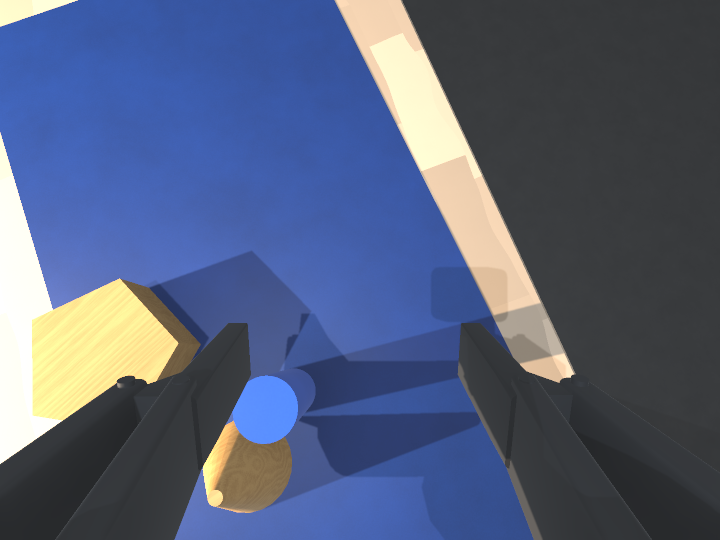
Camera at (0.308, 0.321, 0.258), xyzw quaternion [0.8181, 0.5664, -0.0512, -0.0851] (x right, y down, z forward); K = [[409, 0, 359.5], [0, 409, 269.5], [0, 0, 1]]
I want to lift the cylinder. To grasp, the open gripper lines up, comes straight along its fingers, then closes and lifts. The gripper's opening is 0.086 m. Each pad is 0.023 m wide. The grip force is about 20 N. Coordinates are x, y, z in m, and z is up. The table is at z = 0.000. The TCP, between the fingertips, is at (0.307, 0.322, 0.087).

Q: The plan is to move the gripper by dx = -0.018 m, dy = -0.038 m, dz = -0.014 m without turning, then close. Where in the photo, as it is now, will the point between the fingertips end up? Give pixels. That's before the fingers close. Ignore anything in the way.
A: (261, 342)

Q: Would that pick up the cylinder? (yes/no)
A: no
